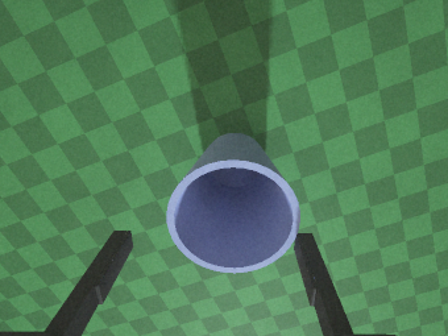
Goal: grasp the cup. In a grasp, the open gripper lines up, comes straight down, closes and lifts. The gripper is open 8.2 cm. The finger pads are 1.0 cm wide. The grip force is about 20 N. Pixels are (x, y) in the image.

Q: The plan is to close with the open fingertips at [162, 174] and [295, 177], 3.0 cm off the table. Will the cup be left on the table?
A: No
